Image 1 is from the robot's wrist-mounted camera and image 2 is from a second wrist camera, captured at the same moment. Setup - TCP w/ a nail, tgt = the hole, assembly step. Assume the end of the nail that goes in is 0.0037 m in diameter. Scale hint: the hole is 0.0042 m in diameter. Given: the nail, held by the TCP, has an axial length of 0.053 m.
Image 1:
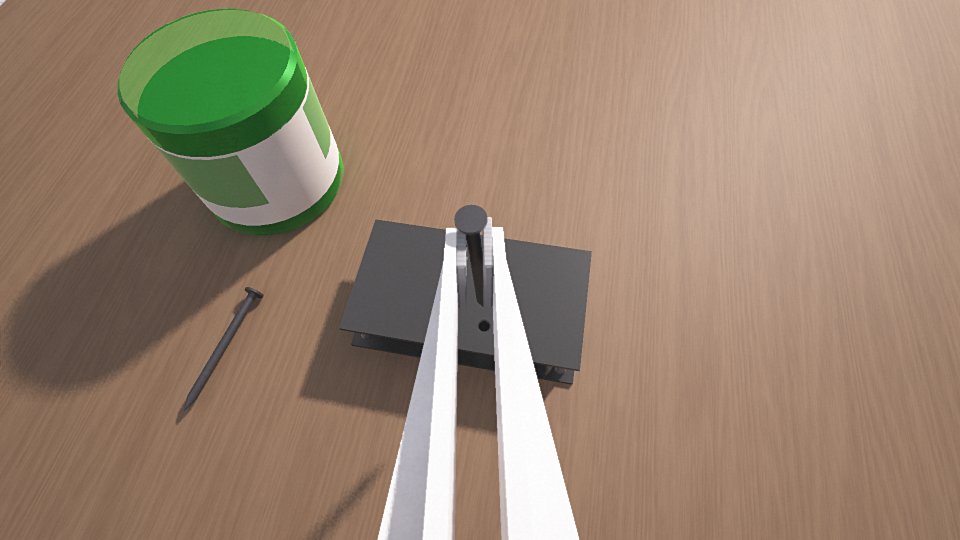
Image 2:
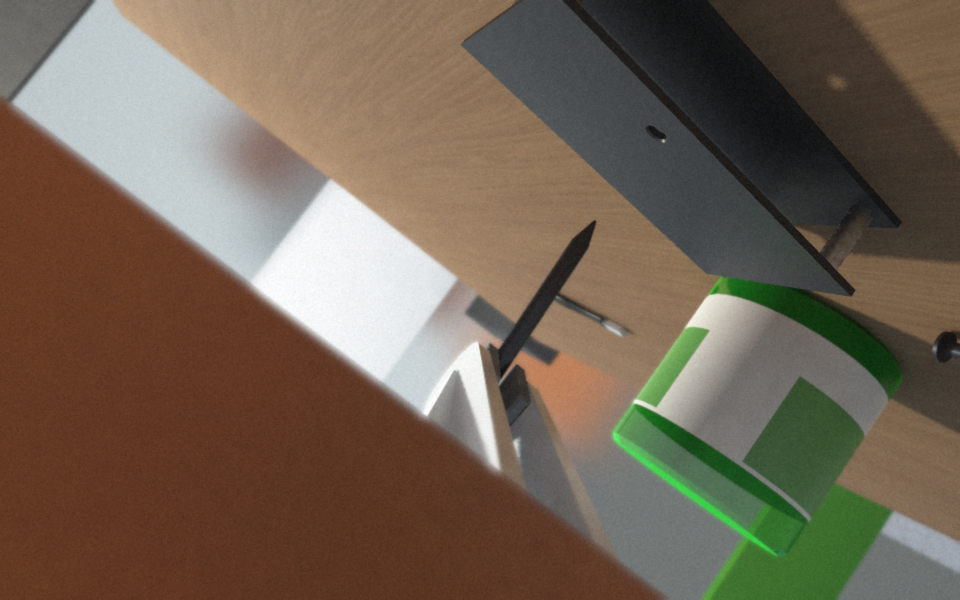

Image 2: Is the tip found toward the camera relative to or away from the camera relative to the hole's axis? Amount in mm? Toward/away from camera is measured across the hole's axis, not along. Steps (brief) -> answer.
Image 2: tip at [595, 220], hole at [656, 134]
Image 1: tip at [483, 306], hole at [484, 325]
Let g be the gap along the axis, d the offset away from image 2's camera, and s the offset to the right in image 2
s ≈ 0.3 mm
In image 2 it looks 19.6 mm out along the axis: 0.92 g + 0.4 d = 19.6
In image 1 it looks 6.6 mm out along the axis: 0.37 g + 0.92 d - 0.17 s = 6.6
Solving: g = 22.0 mm, d = -1.6 mm
=> Toward, 1.6 mm
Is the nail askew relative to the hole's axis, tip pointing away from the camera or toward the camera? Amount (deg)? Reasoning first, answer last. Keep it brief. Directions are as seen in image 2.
If it were straight, the nail would be seen about 75° from end-on
It's seen about 75° from end-on
Its tail end leans 75 - 75 = 0°
=> 0°
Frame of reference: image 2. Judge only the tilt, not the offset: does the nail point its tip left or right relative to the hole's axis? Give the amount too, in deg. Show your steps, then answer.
Tip at [595, 220]
30 mm back along its center line: [510, 348]
If it were straight, that would be at [505, 345]
The difference has a component of 5.8 px right
At about 5.23 px/mm, that's 5.8 / 5.23 = 1.1 mm
Its tail end leans asin(1.1 / 30) = 2° that way, so its tip points left
=> Left, 2°
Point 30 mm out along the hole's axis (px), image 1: [482, 291]
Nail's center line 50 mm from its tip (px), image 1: [471, 225]
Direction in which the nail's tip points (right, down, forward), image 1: [0.06, 0.46, 0.88]
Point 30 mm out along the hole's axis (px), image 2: [569, 253]
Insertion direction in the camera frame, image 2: [0.59, -0.80, 0.09]
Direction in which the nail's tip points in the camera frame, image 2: [0.56, -0.83, 0.08]
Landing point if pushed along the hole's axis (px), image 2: [659, 132]
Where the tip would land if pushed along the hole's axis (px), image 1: [484, 329]
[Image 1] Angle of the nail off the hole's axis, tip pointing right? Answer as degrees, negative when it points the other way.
2
